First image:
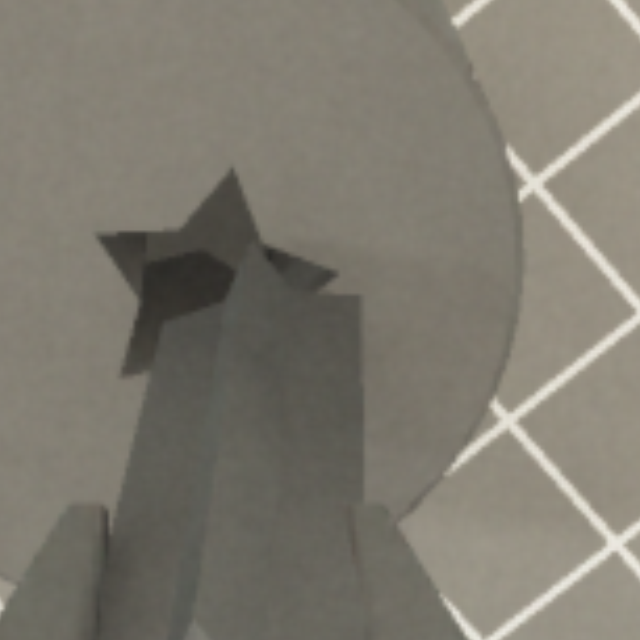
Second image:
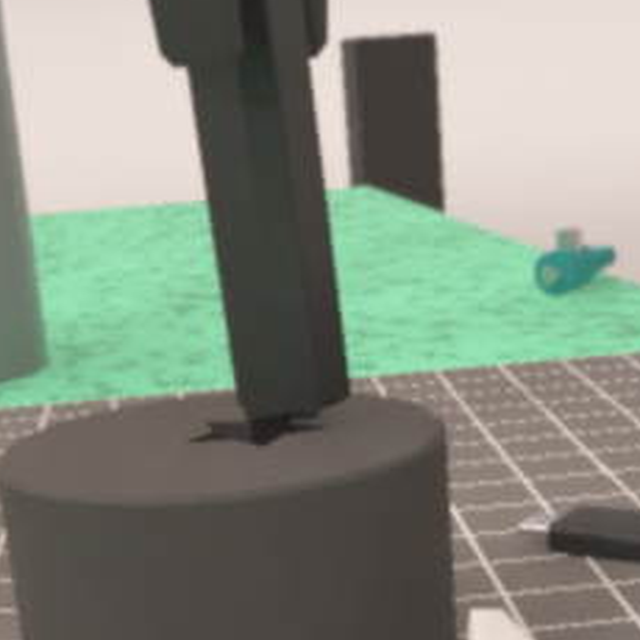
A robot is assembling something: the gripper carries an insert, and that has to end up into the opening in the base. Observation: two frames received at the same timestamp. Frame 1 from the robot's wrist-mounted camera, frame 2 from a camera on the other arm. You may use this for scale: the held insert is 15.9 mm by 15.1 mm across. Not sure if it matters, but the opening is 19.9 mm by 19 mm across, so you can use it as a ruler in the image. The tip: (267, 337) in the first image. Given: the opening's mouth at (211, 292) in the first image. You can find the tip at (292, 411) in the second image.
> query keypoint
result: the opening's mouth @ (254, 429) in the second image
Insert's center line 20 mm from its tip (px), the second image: (271, 261)
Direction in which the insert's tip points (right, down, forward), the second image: [0.11, 0.92, 0.39]
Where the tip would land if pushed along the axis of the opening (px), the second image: (293, 424)
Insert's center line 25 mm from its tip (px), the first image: (255, 448)
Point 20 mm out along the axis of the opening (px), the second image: (240, 278)
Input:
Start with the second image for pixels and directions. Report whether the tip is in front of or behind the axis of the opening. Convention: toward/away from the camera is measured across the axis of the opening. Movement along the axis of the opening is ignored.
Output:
Behind
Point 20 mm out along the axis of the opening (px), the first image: (209, 380)
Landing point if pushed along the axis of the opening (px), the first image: (266, 329)
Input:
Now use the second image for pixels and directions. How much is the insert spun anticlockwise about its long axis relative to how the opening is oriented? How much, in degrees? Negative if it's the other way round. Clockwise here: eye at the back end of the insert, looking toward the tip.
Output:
19
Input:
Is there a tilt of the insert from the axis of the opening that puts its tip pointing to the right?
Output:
Yes
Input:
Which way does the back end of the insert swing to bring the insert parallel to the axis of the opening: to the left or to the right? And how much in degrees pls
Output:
3° right
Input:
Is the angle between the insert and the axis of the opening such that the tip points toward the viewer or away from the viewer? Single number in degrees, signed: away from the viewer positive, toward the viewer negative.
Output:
1
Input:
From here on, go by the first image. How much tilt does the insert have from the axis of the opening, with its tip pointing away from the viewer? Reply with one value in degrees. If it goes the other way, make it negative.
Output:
2
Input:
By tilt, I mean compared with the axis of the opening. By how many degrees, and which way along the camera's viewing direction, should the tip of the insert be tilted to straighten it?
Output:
2° toward the camera
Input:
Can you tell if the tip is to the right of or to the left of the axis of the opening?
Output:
Right
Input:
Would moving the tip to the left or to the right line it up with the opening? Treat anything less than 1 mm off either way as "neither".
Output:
Left
